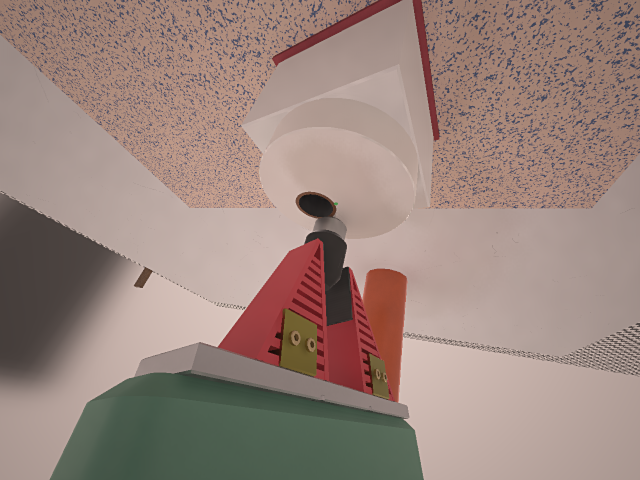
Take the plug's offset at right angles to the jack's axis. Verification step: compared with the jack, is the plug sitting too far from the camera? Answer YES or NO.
YES
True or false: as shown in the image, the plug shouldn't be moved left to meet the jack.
False
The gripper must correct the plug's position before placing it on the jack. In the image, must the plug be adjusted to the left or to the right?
To the left
